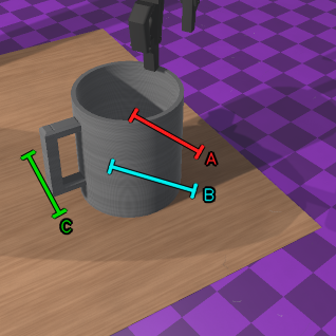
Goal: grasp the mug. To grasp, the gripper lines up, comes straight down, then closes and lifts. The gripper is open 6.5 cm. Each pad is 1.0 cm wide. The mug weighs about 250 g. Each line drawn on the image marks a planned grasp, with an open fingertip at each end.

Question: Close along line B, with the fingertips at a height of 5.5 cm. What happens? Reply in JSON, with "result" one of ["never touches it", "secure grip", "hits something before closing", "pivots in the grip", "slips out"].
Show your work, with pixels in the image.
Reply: Open fingertips: [111, 166] and [194, 190]
Way in: a finger hits the mug at [110, 122].
Answer: {"result": "hits something before closing"}
